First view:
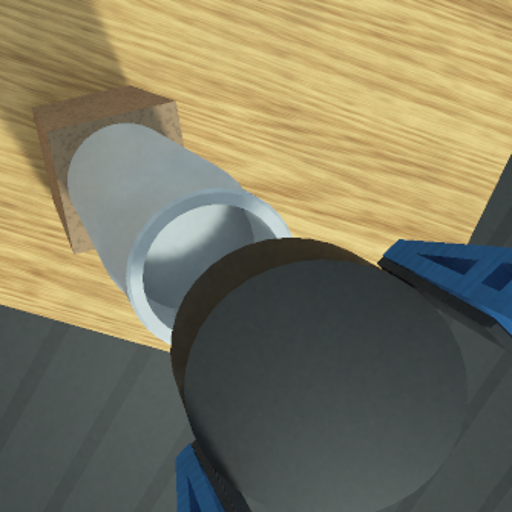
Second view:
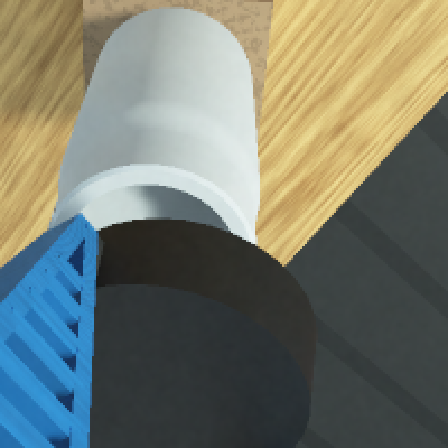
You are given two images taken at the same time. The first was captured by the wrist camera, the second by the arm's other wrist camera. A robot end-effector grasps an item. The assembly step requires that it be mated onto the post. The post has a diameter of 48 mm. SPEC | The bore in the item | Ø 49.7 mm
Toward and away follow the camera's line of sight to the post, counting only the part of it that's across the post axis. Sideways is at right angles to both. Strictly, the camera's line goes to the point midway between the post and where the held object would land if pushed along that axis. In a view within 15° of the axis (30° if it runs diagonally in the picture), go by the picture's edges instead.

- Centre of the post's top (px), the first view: (213, 273)
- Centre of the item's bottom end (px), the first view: (289, 351)
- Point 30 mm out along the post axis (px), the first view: (266, 329)
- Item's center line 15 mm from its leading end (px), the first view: (317, 385)
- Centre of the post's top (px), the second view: (150, 261)
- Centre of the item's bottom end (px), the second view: (180, 325)
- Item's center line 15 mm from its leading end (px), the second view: (165, 384)
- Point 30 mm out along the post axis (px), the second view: (139, 346)
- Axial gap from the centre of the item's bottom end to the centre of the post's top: 28.8 mm
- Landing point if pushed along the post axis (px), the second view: (186, 245)
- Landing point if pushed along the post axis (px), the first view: (234, 294)

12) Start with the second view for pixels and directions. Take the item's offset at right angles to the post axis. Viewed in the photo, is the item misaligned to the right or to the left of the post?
Right

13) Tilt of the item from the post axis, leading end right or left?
Right

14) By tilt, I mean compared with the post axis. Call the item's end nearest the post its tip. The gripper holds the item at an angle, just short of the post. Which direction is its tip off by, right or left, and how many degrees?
Right, 8 degrees

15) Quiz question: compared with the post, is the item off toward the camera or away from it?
Toward it

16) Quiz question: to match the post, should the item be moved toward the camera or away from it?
Away from it

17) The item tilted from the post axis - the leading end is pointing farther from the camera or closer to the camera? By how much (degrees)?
Closer, 8 deg
